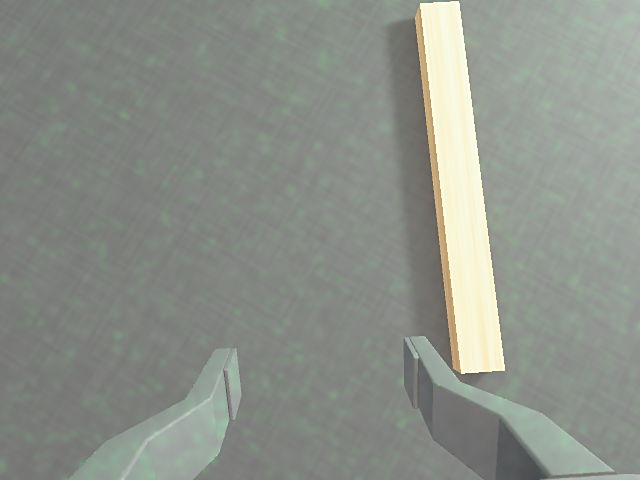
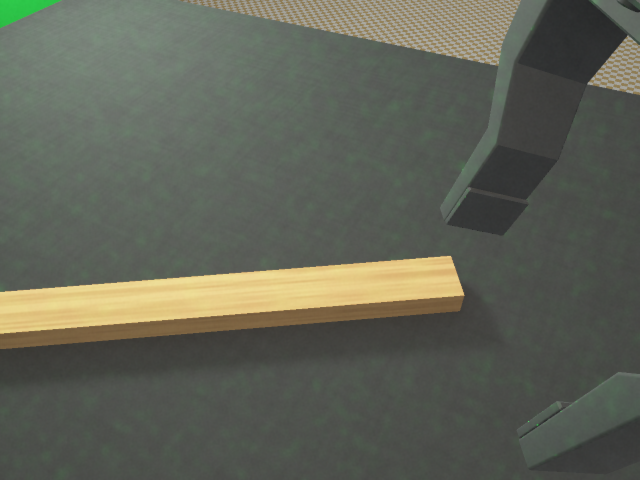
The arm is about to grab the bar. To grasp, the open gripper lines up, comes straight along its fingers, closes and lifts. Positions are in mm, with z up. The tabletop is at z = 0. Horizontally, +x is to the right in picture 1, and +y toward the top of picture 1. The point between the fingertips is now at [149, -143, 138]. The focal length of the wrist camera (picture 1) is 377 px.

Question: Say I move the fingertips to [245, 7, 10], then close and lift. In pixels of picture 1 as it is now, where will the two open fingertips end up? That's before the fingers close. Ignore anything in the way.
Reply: [405, 130] and [485, 125]

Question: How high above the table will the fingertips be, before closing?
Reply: 10 mm

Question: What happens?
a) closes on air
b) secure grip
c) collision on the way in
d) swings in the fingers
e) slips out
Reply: b
